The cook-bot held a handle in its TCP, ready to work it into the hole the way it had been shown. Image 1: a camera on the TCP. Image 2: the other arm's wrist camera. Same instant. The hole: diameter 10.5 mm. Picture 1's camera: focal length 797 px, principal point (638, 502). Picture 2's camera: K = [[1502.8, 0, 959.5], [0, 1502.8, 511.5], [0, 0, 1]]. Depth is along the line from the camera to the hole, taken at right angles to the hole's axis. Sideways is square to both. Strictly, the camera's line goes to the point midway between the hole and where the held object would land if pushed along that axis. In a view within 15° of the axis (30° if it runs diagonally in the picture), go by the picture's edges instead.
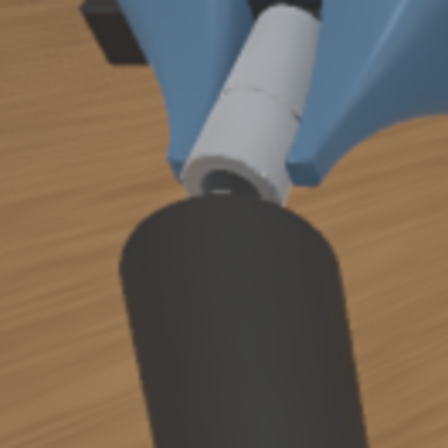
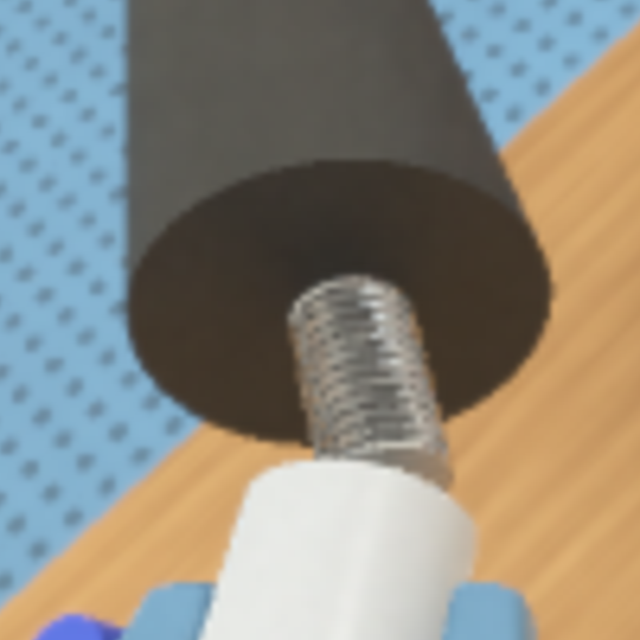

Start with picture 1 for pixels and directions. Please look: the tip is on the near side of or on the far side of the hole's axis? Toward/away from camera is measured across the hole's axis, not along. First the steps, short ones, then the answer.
Picture 1: tip at (225, 214), hole at (232, 195)
Picture 2: tip at (390, 486), hole at (365, 519)
Let g be the gap along the axis, d the offset away from picture 1's camera, and s the offset to the right in picture 1
s ≈ 0.1 mm
In picture 1 it looks 3.6 mm out along the axis: 0.69 g + 0.73 d = 3.6
In picture 2 it looks 2.9 mm out along the axis: 0.86 g - 0.23 d - 0.45 s = 2.9
Solving: g = 3.8 mm, d = 1.4 mm
So: Far side

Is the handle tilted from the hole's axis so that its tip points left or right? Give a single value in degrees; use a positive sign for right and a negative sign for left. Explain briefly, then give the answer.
Tip at (225, 214)
50 mm back along its center line: (262, 419)
If it were straight, that would be at (128, 436)
The difference has a component of 113.2 px right
At about 7.74 px/mm, that's 113.2 / 7.74 = 14.6 mm
Its back end leans asin(14.6 / 50) = 17° that way, so its tip points left
So: -17

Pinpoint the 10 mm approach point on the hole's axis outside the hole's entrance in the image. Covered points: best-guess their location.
(216, 231)

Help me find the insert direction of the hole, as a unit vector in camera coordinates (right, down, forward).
[0.00, -0.84, 0.54]

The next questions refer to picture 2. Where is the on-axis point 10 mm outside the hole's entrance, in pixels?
(392, 413)

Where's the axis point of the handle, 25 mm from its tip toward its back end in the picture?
(339, 263)

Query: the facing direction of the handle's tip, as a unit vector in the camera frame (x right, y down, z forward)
[0.37, 0.78, -0.51]

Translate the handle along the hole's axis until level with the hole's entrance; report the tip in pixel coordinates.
(380, 527)

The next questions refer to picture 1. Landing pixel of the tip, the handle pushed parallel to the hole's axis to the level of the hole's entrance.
(231, 200)

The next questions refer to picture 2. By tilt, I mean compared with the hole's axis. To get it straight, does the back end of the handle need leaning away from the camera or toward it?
Toward the camera

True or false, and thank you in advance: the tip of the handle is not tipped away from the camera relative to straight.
True
